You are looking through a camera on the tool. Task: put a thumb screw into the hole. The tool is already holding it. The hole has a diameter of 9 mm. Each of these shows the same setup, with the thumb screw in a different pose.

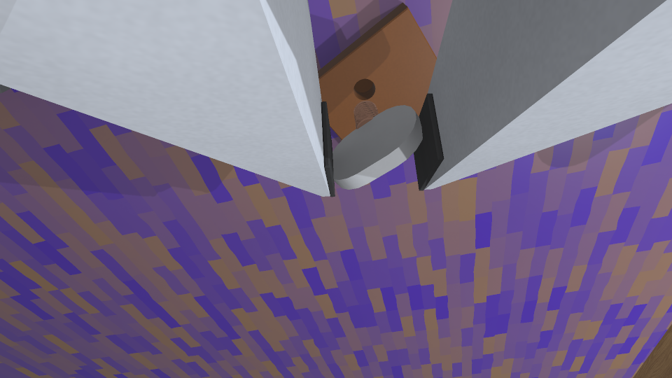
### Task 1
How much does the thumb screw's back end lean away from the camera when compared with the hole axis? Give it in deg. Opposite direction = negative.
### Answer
2.9
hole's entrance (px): (364, 89)
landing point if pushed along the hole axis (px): (358, 79)
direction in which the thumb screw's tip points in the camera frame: [-0.03, -0.65, 0.76]

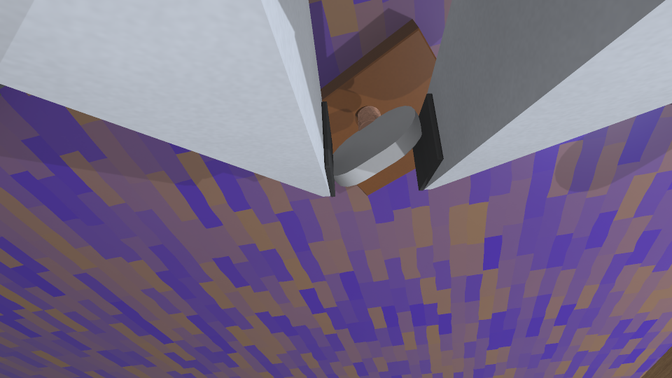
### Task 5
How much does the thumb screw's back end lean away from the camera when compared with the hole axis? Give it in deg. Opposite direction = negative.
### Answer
-6.7
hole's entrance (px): (366, 117)
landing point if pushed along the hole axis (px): (367, 107)
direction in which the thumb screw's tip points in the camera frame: [0.03, -0.57, 0.82]

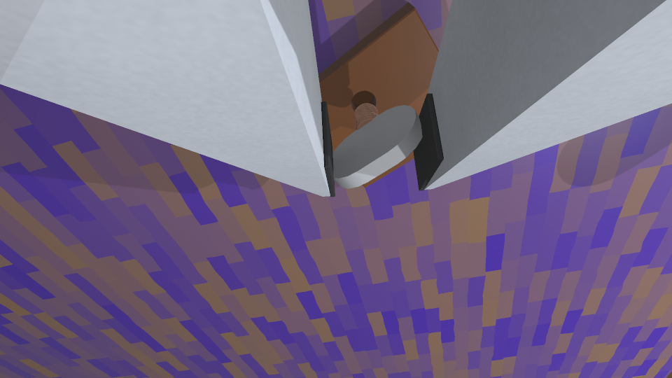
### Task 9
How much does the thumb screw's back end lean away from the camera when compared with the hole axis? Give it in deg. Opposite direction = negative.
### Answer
0.0
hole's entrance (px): (363, 103)
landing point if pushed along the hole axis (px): (363, 103)
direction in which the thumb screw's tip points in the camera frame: [-0.02, -0.62, 0.79]

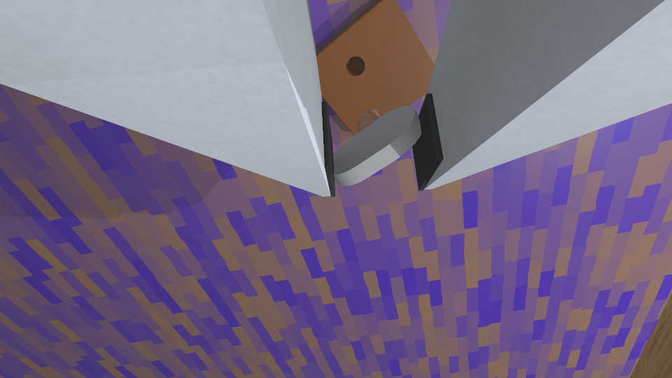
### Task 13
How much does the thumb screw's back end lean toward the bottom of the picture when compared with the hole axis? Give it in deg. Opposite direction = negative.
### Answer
-1.8
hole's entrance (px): (355, 66)
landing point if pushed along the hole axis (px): (357, 75)
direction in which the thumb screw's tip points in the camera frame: [0.03, -0.53, 0.85]

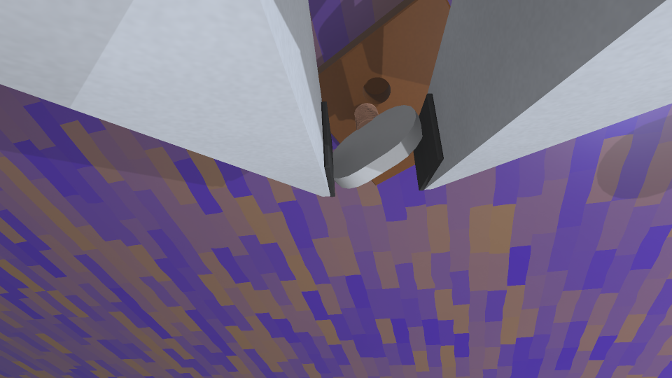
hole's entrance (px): (376, 91)
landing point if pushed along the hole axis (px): (366, 112)
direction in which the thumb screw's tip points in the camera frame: [-0.02, -0.62, 0.79]

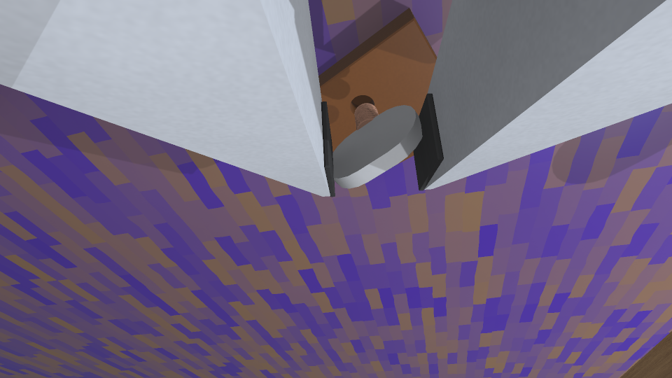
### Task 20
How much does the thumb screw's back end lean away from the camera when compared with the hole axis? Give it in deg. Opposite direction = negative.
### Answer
-6.0
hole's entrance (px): (362, 106)
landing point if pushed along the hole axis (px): (364, 97)
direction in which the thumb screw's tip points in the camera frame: [-0.02, -0.62, 0.79]

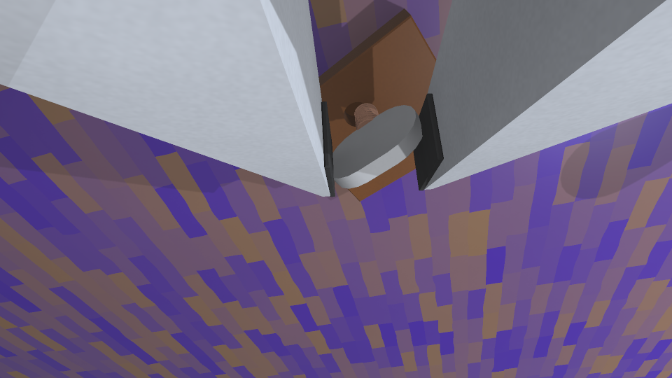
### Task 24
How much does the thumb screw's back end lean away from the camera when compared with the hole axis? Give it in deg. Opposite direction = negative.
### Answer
0.0
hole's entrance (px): (357, 114)
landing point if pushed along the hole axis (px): (366, 113)
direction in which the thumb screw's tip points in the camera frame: [-0.02, -0.62, 0.79]

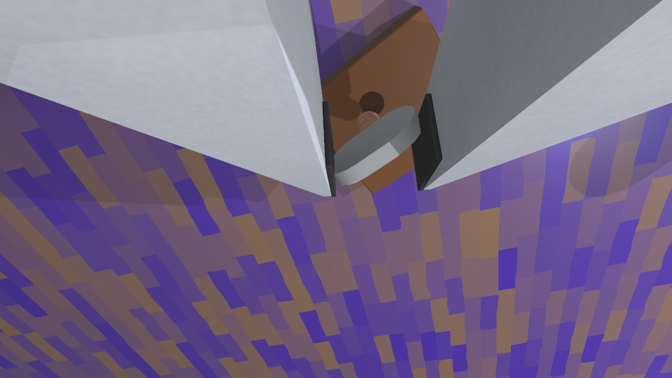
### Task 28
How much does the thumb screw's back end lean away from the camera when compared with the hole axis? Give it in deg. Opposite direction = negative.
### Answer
-3.6
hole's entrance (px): (371, 104)
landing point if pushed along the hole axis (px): (367, 115)
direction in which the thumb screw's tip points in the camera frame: [0.03, -0.49, 0.87]
